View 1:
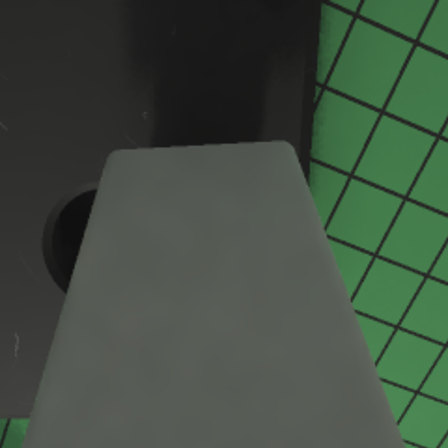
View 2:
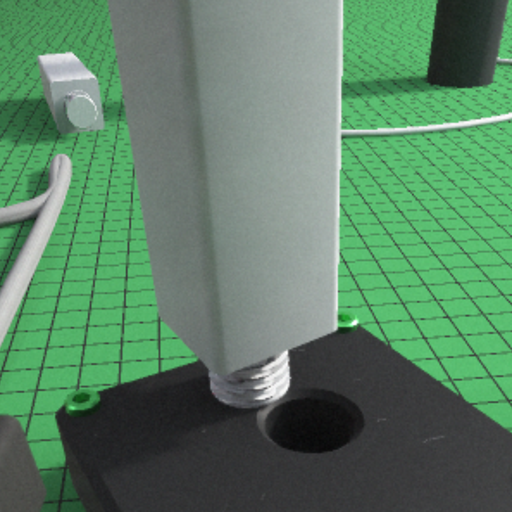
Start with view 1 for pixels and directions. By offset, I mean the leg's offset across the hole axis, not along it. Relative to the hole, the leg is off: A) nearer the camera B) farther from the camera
A
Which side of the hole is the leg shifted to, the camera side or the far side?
The camera side, 5.4 mm.
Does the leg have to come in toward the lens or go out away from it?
out
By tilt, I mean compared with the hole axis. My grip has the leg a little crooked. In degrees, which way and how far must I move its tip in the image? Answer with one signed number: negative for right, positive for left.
2°
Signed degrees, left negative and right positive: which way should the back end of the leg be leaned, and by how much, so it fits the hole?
+2°
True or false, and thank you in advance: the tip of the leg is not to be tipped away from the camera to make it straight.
True
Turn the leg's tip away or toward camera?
toward
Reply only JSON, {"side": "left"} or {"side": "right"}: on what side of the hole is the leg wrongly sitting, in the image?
{"side": "right"}
